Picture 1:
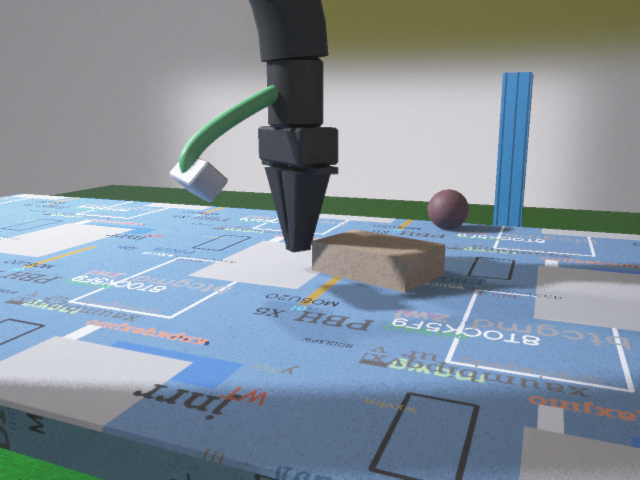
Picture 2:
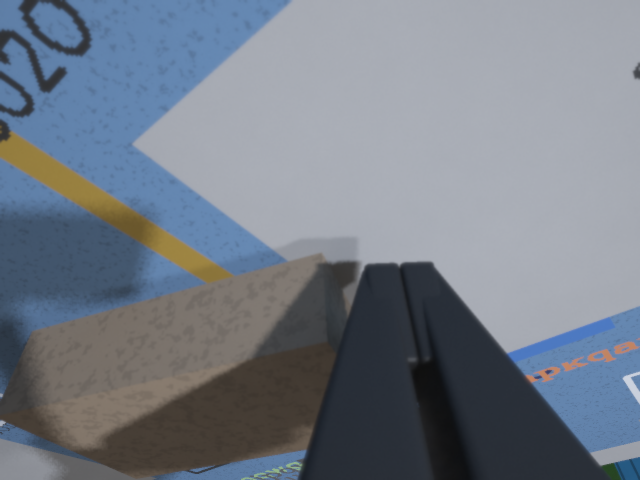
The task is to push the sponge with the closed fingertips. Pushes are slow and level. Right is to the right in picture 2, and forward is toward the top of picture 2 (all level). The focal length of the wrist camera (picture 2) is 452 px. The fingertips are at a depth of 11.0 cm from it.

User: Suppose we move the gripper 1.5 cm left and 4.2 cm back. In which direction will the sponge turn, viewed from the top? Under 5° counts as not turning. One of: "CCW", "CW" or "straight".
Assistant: CW
